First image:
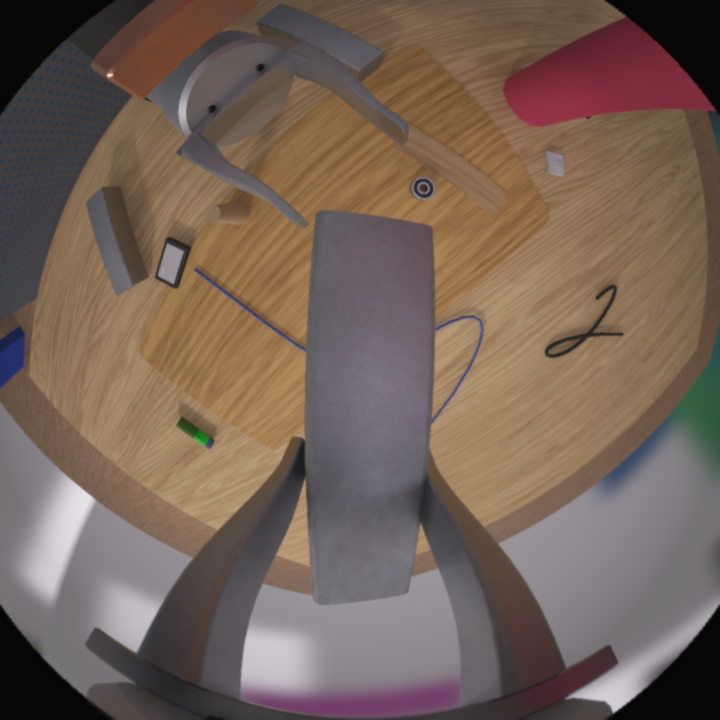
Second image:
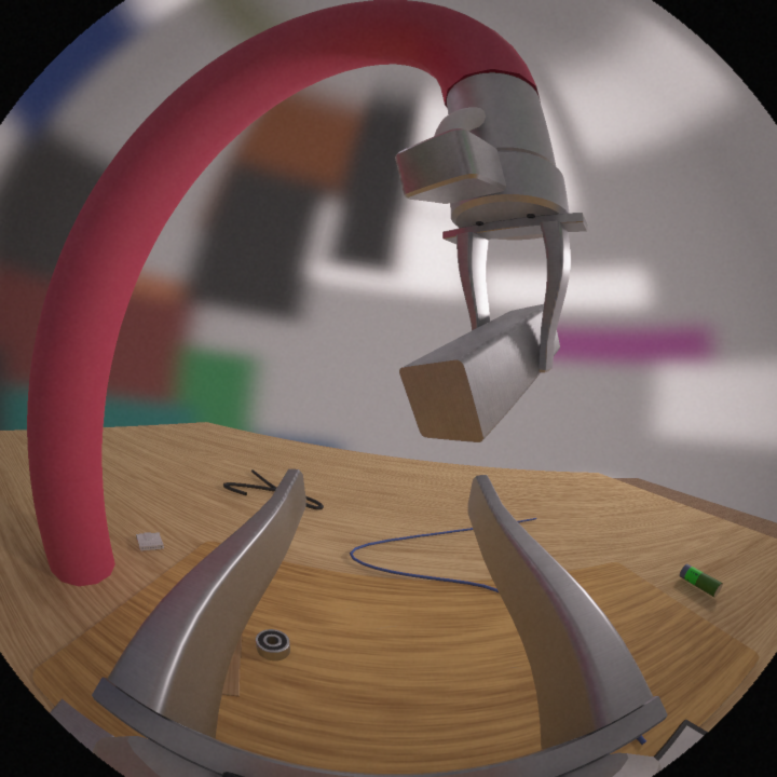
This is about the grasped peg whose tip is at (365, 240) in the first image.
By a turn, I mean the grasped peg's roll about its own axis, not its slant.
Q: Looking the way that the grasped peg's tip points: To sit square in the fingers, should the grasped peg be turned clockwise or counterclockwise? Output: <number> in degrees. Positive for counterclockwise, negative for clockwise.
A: 12
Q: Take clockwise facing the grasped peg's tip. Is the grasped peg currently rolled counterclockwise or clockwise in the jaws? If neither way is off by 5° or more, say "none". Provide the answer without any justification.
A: Counterclockwise
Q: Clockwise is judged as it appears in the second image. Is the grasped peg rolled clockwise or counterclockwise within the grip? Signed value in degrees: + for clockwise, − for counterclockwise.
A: -12
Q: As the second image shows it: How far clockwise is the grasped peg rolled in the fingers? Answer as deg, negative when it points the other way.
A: -12
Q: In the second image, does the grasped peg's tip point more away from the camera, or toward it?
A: Toward
